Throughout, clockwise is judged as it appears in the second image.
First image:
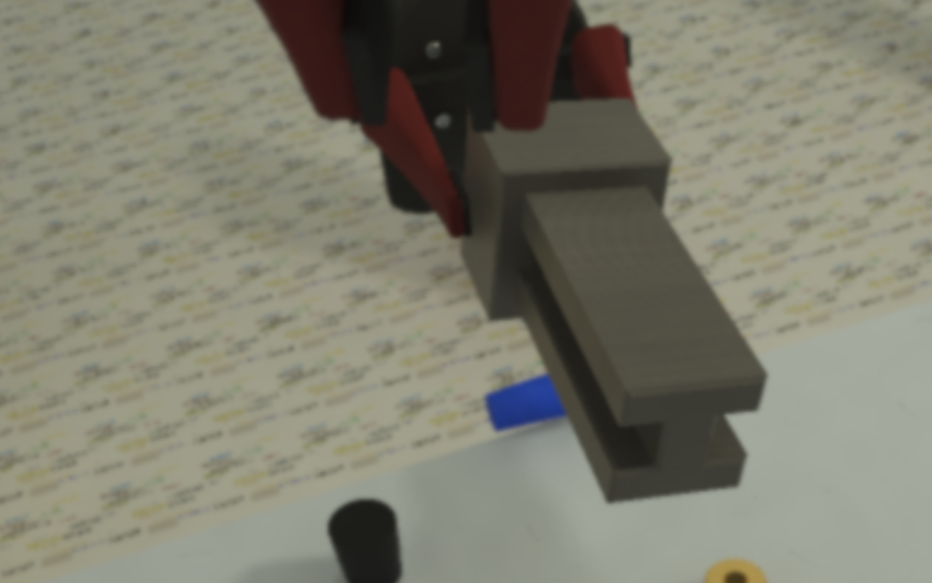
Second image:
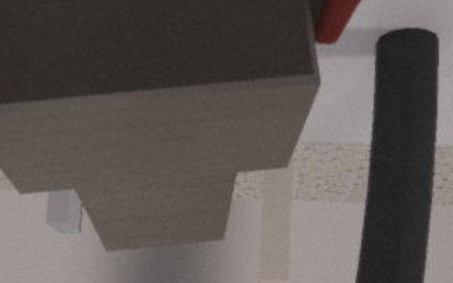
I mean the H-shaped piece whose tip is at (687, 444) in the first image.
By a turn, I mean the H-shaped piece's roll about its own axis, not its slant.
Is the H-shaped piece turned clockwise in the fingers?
No
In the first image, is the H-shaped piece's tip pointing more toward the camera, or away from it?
Toward
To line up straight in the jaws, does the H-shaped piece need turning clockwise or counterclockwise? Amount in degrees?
10° clockwise
